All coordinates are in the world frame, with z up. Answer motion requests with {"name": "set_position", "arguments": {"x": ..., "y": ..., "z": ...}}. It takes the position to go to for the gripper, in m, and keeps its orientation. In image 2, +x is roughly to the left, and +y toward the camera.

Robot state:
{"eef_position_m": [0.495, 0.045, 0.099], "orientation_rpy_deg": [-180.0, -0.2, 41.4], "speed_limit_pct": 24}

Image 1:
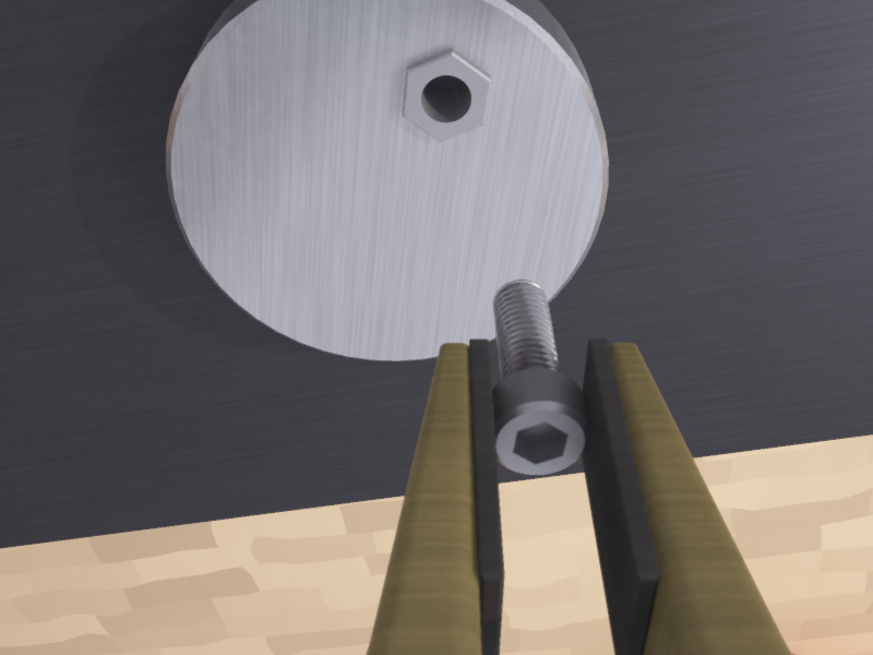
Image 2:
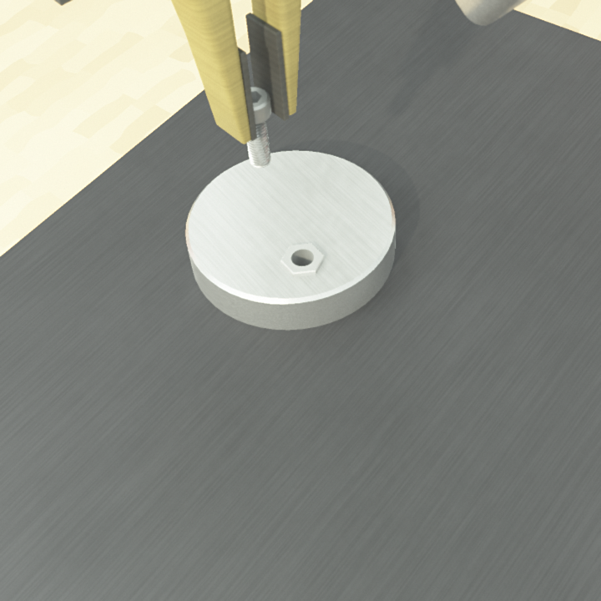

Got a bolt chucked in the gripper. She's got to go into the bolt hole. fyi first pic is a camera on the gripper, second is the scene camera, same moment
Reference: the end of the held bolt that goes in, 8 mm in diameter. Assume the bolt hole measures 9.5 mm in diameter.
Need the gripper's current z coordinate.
0.099
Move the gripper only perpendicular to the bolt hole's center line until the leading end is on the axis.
{"name": "set_position", "arguments": {"x": 0.483, "y": 0.043, "z": 0.099}}
